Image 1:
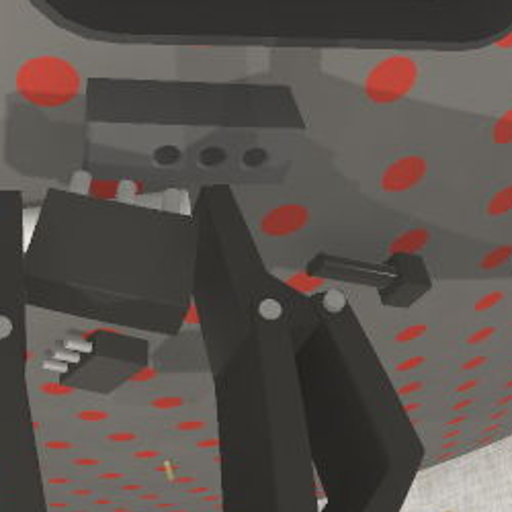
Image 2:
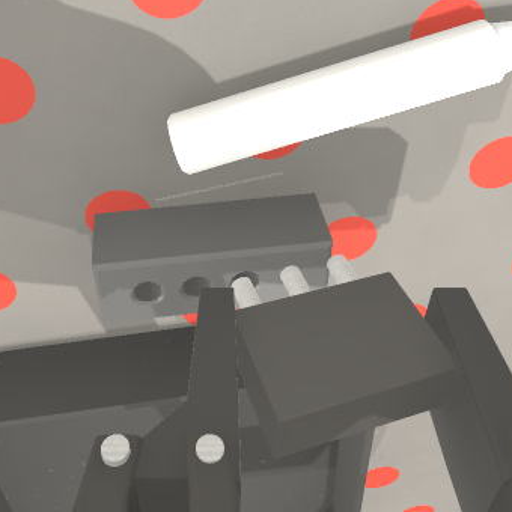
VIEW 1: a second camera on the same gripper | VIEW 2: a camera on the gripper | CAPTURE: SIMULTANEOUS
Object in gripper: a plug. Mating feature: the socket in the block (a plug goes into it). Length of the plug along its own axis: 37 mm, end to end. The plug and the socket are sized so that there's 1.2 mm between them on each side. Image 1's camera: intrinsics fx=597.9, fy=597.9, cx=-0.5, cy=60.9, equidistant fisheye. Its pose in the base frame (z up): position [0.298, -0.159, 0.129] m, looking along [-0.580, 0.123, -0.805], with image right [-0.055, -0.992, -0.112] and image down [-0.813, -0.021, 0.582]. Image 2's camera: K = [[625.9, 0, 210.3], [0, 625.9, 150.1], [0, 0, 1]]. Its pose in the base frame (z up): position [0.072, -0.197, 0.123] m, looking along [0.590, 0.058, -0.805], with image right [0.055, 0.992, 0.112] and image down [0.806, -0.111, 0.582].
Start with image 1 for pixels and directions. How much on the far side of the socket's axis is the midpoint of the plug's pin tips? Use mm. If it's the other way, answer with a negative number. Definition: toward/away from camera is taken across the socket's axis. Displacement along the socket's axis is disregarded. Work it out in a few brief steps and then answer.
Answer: Image 1: leading end at (127, 186), socket at (211, 158)
Image 2: leading end at (289, 272), socket at (197, 288)
Let g be the gap along the axis, d the offset away from image 1's camera, and s the offset to the right in image 1
s ≈ -22.7 mm
In image 1 it looks 2.2 mm out along the axis: 0.72 g + 0.69 d + 0.07 s = 2.2
In image 2 it looks -0.8 mm out along the axis: 0.75 g - 0.65 d + 0.14 s = -0.8
Solving: g = 4.2 mm, d = 1.1 mm
So: 1.1
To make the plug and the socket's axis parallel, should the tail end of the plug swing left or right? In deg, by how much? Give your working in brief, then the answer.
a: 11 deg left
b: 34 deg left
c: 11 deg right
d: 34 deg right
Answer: Leading end at (127, 186)
30 mm back along its center line: (106, 280)
If it were straight, that would be at (131, 283)
The difference has a component of 24.2 px left
At about 4.43 px/mm, that's 24.2 / 4.43 = 5.5 mm
Its tail end leans asin(5.5 / 30) = 11° that way, so its leading end points right
So: c
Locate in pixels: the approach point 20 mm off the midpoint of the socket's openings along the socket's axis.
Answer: (223, 218)
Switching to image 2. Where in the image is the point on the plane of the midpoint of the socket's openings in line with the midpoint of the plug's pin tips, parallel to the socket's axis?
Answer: (285, 260)
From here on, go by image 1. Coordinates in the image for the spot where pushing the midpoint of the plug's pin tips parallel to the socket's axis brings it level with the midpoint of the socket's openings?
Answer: (126, 174)
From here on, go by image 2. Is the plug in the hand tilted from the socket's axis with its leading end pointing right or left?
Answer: left
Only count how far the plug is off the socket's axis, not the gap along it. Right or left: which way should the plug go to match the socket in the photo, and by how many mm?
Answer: Left, 22.4 mm
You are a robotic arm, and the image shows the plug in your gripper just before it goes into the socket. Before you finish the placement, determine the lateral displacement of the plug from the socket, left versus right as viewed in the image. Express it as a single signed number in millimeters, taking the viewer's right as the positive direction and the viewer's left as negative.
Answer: +22.4 mm
